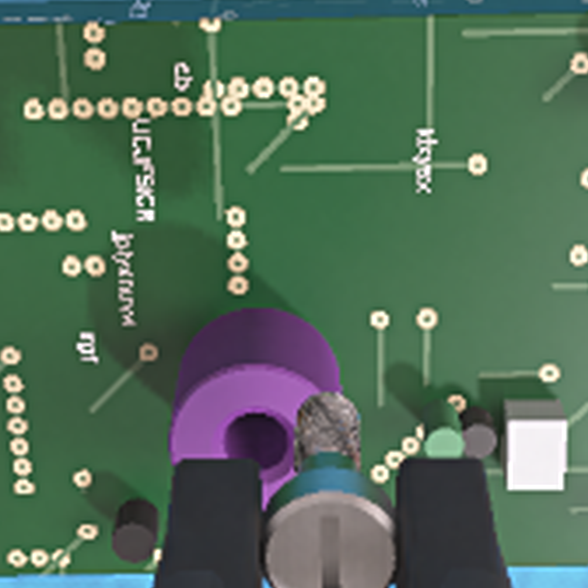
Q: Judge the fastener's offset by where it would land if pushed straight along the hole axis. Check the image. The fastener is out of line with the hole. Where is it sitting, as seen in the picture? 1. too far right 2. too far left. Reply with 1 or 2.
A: 1
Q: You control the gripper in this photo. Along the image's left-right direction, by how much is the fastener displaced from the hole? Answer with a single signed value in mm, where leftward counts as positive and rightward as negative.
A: -6.9 mm
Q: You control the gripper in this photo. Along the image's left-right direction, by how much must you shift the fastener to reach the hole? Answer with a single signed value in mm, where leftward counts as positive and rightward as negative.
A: +6.9 mm
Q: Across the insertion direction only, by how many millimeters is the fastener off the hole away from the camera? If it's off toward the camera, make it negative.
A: -7.8 mm
